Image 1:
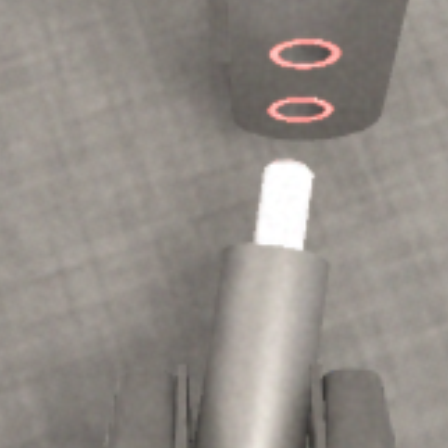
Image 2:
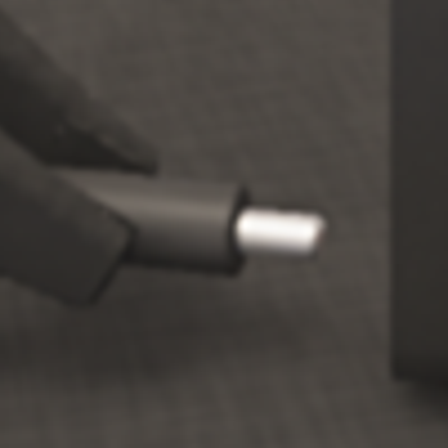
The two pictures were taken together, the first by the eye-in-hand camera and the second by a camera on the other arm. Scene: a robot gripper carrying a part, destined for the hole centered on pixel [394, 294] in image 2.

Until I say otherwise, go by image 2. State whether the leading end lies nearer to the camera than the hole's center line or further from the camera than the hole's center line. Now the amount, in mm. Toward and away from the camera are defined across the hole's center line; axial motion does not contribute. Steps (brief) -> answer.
Image 2: leading end at (322,240), hole at (394,294)
Image 1: leading end at (289,165), hole at (300,109)
Let g be the gap along the axis, d the offset away from image 2's camera, and s the offset downward in image 2
s ≈ -6.6 mm
In image 2 it looks 9.4 mm out along the axis: 1.0 g - 0.05 d = 9.4
In image 1 it looks -1.4 mm across the axis (right is positive): -0.87 d + 0.49 s = -1.4
Solving: g = 9.3 mm, d = -2.1 mm
Final answer: 2.1 mm nearer
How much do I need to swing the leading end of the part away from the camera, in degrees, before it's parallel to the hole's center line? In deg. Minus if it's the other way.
8
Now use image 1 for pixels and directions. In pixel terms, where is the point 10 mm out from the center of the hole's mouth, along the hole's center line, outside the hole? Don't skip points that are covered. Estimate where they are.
(302,189)
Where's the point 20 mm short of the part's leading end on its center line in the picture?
(265,338)
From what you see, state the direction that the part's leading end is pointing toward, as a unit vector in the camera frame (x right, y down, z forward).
[0.14, -0.93, 0.33]
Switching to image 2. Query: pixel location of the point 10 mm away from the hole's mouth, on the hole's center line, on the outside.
(317,291)
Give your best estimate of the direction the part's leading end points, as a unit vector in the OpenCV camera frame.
[0.99, 0.11, -0.12]
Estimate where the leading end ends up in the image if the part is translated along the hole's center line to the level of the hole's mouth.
(395,242)
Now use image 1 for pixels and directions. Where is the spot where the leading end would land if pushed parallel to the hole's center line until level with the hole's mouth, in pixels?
(287,88)
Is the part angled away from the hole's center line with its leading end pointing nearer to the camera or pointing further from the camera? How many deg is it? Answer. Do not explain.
0°
